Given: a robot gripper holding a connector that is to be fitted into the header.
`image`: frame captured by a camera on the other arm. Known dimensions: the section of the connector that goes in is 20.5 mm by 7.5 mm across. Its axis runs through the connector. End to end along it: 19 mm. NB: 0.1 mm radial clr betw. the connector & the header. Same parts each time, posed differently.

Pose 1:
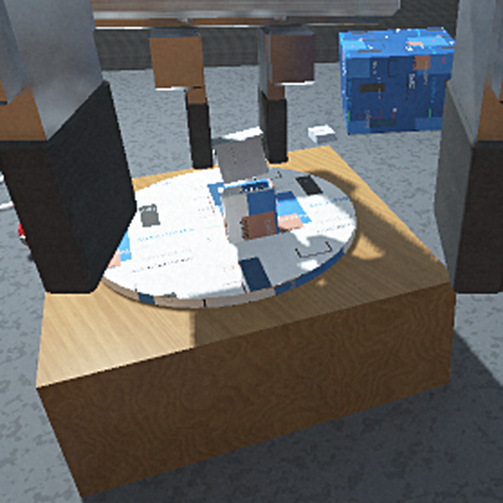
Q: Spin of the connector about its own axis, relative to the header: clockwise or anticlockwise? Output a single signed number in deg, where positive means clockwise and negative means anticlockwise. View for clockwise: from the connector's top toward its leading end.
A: 1

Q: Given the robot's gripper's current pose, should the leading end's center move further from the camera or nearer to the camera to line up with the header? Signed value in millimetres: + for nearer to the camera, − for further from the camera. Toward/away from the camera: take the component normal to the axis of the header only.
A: -1.8

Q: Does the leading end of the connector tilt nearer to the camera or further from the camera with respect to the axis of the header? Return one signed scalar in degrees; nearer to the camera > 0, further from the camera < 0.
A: -1

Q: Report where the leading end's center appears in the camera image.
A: [245, 176]

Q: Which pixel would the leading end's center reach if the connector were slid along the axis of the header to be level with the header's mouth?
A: [247, 189]

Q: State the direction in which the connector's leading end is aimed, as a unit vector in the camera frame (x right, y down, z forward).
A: [0.13, 0.83, 0.54]

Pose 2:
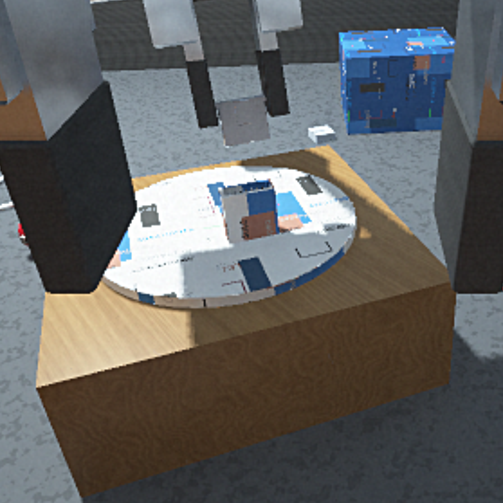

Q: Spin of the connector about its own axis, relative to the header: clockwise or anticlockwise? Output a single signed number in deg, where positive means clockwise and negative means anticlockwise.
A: 5

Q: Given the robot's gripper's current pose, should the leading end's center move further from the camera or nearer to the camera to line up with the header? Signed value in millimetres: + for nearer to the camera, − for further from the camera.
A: 10.3

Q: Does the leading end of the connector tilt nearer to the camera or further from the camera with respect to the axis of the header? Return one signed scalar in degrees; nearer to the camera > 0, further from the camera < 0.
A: 11

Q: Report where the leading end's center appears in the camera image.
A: [247, 141]

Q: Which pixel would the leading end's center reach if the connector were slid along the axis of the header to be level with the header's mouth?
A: [251, 177]

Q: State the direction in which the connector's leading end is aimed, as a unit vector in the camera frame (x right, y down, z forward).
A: [0.13, 0.93, 0.35]

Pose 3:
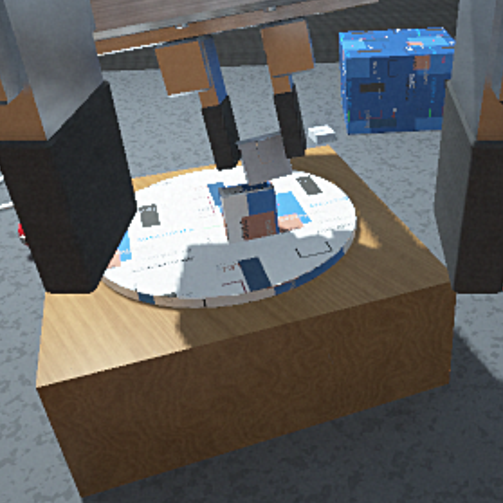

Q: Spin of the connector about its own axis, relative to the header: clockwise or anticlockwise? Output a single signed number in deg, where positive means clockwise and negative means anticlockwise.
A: -1

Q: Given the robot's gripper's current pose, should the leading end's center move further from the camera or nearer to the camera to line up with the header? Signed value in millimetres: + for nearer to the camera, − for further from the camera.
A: 0.4

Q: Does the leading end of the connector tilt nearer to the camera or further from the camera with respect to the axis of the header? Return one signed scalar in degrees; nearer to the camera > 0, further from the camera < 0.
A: 9

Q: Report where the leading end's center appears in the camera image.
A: [269, 178]

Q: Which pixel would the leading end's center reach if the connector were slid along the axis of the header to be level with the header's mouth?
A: [270, 185]

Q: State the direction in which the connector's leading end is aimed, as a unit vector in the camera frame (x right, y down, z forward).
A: [0.17, 0.91, 0.39]

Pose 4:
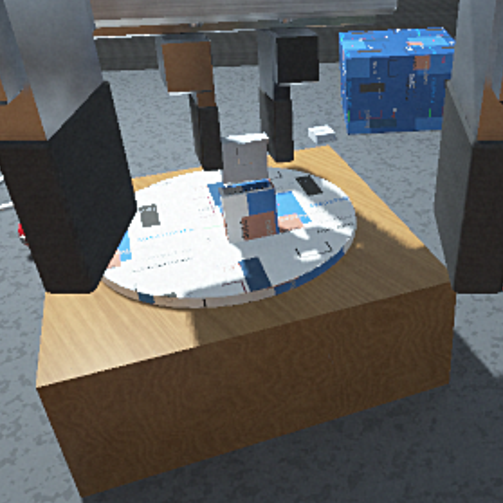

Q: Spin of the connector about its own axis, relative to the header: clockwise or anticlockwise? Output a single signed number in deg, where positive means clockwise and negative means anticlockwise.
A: 0

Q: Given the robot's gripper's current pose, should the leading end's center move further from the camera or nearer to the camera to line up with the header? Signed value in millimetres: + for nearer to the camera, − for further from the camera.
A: 2.6

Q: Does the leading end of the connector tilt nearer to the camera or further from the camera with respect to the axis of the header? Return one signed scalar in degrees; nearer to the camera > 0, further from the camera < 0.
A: 2

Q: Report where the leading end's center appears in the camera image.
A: [244, 178]

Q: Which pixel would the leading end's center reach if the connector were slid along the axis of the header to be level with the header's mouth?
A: [245, 185]

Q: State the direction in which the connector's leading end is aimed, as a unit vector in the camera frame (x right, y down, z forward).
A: [-0.01, 0.88, 0.48]

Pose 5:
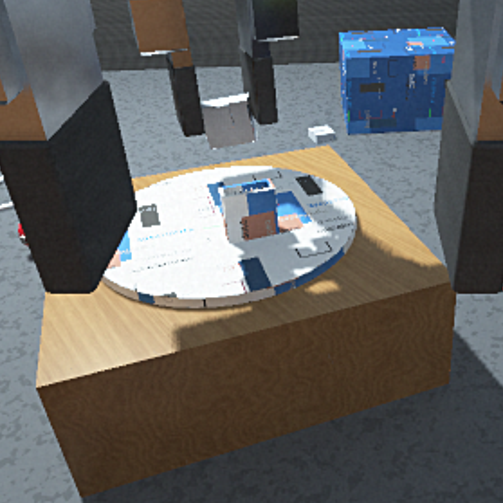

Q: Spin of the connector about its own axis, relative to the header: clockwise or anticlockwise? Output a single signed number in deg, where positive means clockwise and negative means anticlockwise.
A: 18

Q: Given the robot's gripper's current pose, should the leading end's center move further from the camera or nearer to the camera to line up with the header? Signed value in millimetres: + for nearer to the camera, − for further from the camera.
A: 2.6

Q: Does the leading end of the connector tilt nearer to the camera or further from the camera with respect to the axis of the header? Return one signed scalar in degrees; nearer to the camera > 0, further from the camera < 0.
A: -1

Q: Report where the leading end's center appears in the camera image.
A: [234, 142]

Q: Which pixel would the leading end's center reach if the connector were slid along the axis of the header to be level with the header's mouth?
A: [240, 186]

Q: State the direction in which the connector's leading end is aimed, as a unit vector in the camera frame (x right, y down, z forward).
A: [0.17, 0.82, 0.55]

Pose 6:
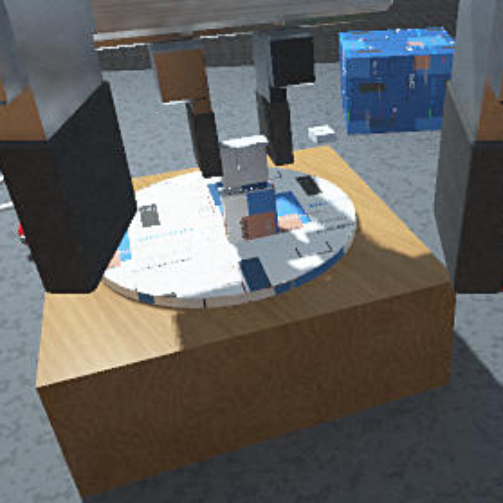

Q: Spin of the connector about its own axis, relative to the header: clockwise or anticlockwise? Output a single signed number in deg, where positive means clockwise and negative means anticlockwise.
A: 0

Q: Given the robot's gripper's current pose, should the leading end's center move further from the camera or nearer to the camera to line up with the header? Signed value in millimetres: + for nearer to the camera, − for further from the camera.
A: 0.0

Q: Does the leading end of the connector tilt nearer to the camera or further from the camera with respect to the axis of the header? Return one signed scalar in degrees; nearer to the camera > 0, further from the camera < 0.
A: 0

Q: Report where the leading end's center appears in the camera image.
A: [245, 181]

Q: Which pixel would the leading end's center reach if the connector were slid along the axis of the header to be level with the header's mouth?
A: [246, 188]

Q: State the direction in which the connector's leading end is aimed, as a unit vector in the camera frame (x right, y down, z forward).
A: [0.03, 0.86, 0.51]

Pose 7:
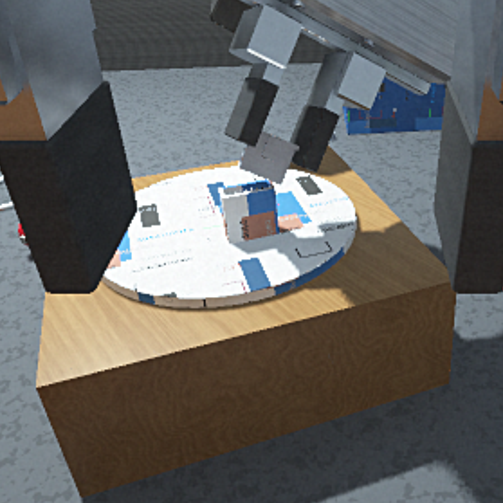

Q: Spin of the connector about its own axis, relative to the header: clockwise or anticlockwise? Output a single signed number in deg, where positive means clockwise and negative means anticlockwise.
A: 10

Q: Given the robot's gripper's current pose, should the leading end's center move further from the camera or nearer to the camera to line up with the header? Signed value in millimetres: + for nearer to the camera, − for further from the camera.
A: -1.5

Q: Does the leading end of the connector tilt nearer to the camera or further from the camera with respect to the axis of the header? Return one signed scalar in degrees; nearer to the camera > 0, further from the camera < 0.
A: 21

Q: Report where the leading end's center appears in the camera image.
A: [259, 176]

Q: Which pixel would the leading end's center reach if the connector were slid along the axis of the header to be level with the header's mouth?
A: [260, 188]

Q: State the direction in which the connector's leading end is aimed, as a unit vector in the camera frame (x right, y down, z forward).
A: [-0.39, 0.92, 0.10]

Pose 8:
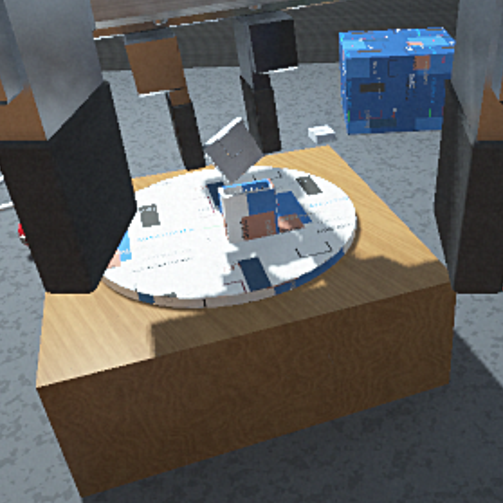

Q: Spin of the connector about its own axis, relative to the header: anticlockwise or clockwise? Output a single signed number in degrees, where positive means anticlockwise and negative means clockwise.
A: 11

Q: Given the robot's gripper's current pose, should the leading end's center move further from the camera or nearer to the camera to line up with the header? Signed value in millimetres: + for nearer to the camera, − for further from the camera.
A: -1.9

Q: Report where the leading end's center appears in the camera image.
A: [246, 168]

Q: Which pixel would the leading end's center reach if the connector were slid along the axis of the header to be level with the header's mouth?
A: [249, 189]

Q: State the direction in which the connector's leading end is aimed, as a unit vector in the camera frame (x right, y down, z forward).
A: [0.53, 0.72, 0.44]
